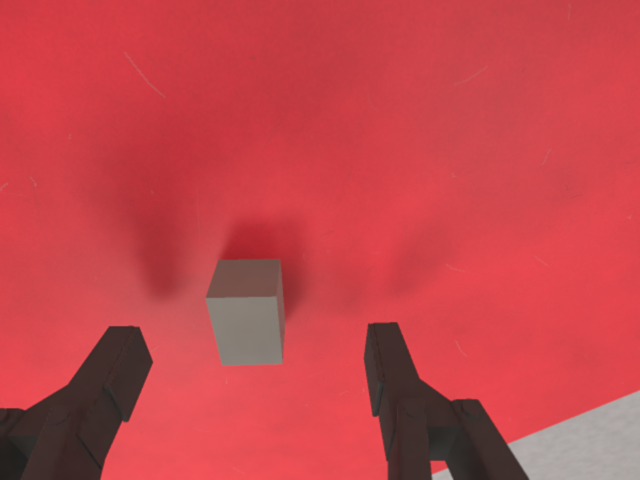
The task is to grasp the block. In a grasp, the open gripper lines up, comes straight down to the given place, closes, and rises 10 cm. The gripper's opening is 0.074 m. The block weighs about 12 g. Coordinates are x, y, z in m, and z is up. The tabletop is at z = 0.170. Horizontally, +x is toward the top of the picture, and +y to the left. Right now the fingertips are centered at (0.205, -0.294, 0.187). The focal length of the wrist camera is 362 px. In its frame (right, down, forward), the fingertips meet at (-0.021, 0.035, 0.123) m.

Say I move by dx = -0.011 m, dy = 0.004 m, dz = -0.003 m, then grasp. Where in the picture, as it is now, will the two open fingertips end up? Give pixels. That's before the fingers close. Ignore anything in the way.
(148, 358) and (352, 355)

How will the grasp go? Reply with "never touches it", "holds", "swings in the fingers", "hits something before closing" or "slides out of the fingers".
holds

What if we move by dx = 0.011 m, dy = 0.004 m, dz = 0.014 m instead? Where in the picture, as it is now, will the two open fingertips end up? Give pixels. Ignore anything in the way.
(104, 357) and (359, 353)
